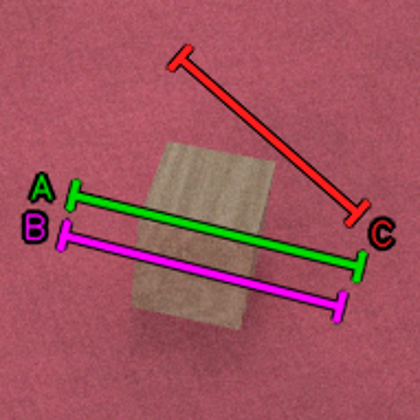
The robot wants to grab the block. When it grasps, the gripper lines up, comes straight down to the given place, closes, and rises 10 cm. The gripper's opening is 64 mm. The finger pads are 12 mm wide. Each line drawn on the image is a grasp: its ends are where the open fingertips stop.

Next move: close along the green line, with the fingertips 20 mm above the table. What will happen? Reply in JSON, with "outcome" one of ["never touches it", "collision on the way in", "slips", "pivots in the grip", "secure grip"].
{"outcome": "secure grip"}
